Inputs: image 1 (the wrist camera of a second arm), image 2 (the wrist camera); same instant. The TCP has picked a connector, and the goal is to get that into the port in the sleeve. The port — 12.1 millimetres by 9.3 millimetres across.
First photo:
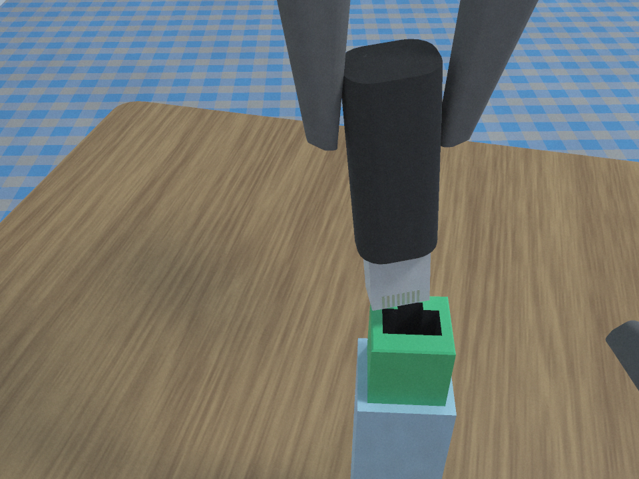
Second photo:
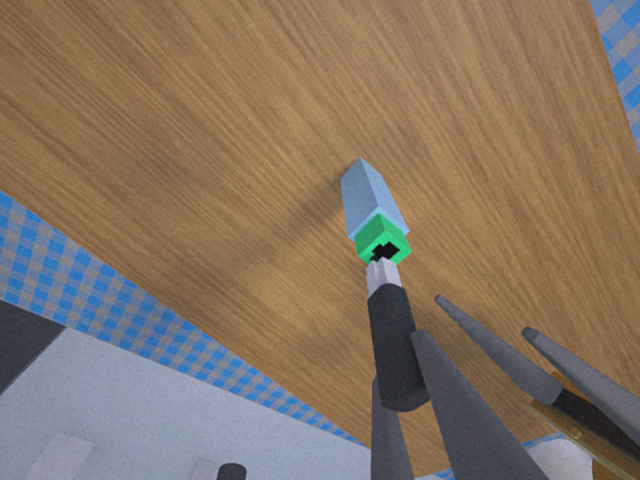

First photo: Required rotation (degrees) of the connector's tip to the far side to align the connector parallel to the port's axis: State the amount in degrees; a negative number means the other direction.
-5
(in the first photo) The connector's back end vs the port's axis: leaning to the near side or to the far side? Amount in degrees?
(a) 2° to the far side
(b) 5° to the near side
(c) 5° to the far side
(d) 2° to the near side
b
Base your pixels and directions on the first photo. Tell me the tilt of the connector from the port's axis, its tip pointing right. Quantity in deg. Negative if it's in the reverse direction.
5
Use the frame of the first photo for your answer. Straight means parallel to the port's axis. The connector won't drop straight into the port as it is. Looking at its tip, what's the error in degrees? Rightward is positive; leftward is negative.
+5°
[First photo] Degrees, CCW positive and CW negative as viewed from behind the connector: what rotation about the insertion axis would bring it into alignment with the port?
-12°
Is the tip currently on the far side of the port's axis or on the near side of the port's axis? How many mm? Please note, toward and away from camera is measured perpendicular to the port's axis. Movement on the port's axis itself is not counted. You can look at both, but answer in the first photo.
0 mm
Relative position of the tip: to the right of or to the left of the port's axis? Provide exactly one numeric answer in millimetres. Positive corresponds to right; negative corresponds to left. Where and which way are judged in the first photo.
-4
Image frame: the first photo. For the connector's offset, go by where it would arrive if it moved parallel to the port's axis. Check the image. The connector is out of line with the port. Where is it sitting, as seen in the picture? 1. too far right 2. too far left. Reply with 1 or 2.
2
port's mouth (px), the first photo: (411, 321)
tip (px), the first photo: (397, 294)
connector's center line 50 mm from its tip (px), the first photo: (390, 73)
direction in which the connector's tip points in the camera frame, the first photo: [0.10, 0.71, 0.69]
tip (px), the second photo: (380, 269)
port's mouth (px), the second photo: (384, 254)
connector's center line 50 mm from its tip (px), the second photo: (405, 392)
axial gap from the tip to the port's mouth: 7 mm
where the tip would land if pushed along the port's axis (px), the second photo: (377, 258)
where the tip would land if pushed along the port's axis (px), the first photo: (394, 318)
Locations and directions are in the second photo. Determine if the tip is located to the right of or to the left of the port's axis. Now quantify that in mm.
left, 3 mm
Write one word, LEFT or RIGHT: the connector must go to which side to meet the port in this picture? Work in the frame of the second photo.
RIGHT
